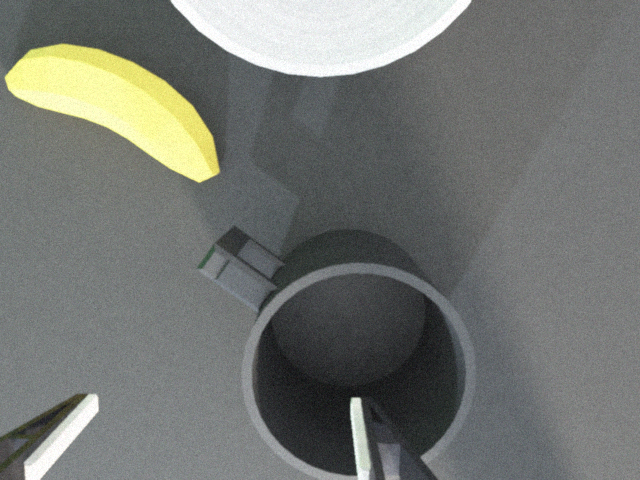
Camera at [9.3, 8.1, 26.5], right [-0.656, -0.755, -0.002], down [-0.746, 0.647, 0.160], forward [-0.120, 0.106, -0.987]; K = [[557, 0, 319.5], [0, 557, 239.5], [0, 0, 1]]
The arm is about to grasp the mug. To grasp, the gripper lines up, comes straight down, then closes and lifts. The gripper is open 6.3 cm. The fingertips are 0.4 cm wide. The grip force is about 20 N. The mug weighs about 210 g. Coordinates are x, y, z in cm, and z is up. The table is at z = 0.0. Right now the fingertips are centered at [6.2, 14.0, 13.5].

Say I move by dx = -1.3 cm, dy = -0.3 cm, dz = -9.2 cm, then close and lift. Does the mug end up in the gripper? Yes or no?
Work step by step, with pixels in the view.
Open fingertips: [213, 320] and [365, 322]
Their height above the table: 4.3 cm
Way in: clear.
The fingers overlap it by 3.8 cm from their tips.
Width at the pads: 0.3 cm
Once gripped, the pads press on it head-on.
Weight: about 210 g
Center of mass: [340, 325], 3.4 cm horizontally from the middle of where it's gripped
The pads can hold that.
Answer: Yes

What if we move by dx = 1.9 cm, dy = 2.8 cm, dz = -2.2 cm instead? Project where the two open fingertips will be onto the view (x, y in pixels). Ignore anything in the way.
[14, 380] and [231, 383]

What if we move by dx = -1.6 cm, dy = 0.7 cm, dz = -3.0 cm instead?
[156, 409] and [361, 411]

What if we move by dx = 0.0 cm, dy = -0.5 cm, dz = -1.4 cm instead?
[131, 368] and [362, 371]

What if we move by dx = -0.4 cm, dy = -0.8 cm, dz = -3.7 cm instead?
[170, 342] and [371, 344]

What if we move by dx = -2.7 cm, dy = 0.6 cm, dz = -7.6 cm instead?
[211, 373] and [372, 375]

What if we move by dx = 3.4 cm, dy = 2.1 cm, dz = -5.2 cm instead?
[42, 299] and [228, 302]
